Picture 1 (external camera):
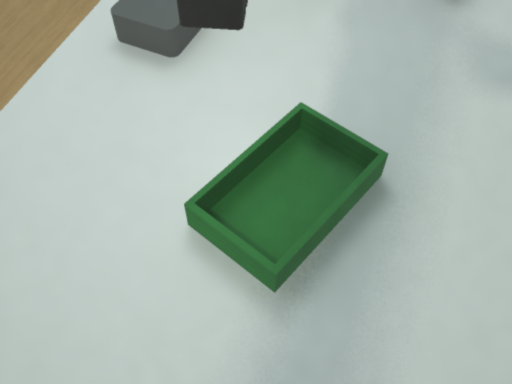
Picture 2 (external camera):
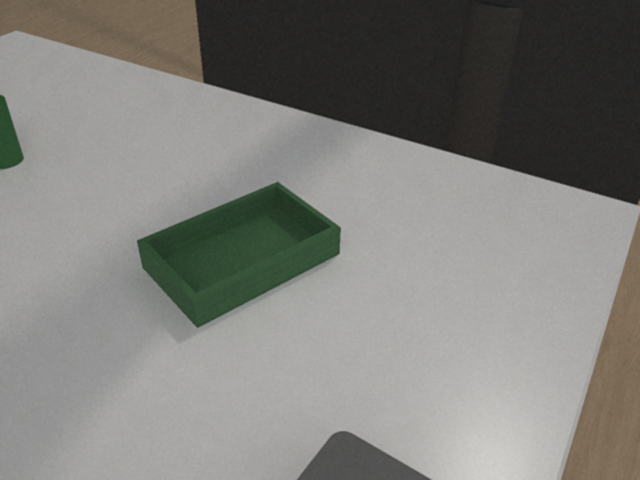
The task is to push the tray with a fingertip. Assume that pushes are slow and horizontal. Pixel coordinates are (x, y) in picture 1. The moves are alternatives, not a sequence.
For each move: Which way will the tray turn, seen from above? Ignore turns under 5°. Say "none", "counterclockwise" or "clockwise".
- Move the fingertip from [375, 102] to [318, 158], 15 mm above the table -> none
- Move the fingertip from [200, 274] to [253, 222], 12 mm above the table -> none
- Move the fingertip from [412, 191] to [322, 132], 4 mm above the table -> counterclockwise
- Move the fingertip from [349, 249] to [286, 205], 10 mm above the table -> clockwise
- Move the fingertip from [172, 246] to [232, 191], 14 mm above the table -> clockwise
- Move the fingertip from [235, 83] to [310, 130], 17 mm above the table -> clockwise
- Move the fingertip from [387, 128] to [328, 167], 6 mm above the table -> none
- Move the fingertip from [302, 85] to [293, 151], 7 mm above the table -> none
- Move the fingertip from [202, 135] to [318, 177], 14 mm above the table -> clockwise
